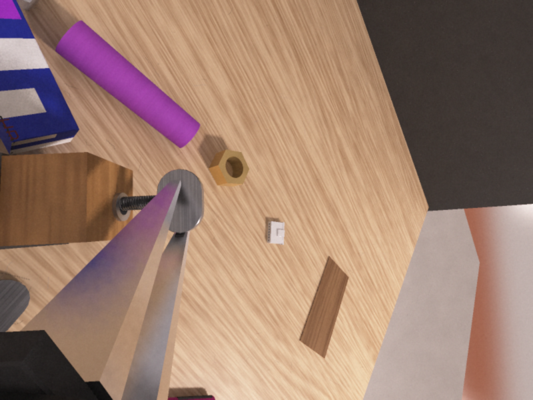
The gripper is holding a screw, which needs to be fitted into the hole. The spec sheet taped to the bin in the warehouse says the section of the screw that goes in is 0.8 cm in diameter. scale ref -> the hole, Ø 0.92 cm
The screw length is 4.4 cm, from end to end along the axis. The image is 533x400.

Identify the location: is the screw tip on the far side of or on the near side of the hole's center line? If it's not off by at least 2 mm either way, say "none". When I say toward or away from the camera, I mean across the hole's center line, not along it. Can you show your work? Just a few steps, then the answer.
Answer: Tip at [122, 203], hole at [123, 206]
Gap along the axis ≈ 0.1 mm
Pushed straight in, it lands at [122, 203]
Its miss has a component of 1.1 px to the near side
Scale that way ≈ 0.94 px/mm
Offset = 1.1 / 0.94 = 1.2 mm
Answer: none

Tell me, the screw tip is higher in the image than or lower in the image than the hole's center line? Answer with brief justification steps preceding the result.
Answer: Tip at [122, 203], hole at [123, 206]
Gap along the axis ≈ 0.1 mm
Pushed straight in, it lands at [122, 203]
Its miss has a component of 3.2 px toward the top of the picture
Scale that way ≈ 1.81 px/mm
Offset = 3.2 / 1.81 = 1.8 mm
Answer: higher

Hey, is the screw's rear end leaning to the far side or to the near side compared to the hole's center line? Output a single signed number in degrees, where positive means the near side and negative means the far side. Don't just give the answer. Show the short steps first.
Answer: Tip at [122, 203]
30 mm back along its center line: [177, 201]
If it were straight, that would be at [177, 201]
The difference has a component of 0.0 px to the far side
At about 0.6 px/mm, that's 0.0 / 0.6 = 0.0 mm
Its rear end leans asin(0.0 / 30) = 0° that way
Answer: 0
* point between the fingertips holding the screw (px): [181, 201]
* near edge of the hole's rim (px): [119, 207]
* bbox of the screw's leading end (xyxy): [119, 196, 126, 210]
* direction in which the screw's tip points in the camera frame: [-1.00, 0.05, -0.01]
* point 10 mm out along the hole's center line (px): [141, 206]
